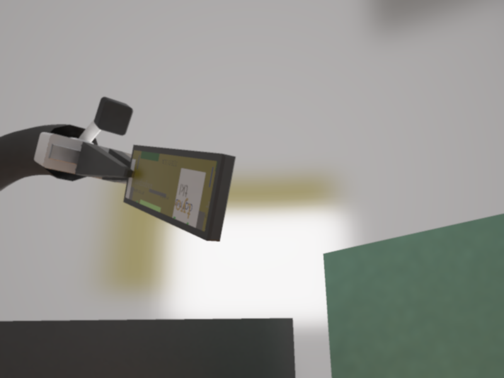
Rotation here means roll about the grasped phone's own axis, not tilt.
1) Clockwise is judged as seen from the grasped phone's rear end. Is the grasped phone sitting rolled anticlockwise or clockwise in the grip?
Clockwise

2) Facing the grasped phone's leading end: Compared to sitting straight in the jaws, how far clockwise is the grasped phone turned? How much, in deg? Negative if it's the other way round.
-3.5

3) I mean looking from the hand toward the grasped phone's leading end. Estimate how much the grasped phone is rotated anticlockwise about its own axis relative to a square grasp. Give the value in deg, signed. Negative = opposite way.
-3.5
